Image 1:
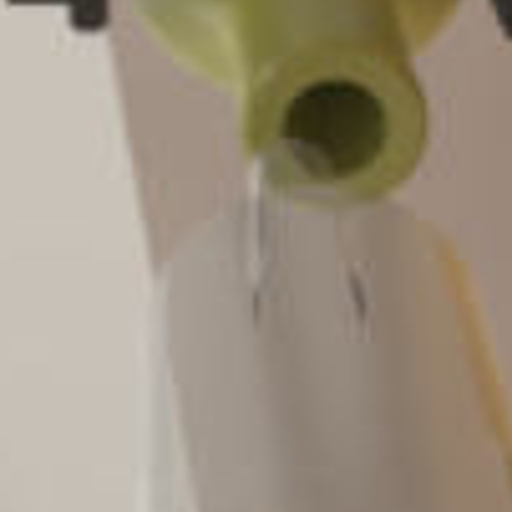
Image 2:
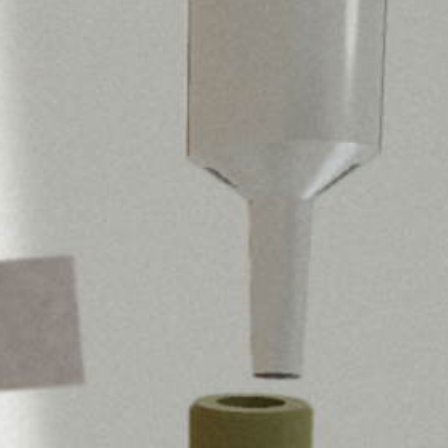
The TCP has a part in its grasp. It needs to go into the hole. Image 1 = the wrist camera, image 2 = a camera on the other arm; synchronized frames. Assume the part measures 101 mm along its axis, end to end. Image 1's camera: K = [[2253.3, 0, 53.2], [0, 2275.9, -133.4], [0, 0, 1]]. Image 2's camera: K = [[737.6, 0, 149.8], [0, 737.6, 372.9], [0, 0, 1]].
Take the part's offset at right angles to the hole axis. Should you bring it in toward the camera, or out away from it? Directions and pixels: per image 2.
In toward the camera

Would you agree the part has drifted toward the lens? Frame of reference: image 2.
No

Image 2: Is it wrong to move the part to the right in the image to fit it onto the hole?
Yes

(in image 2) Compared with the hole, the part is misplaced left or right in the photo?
Right
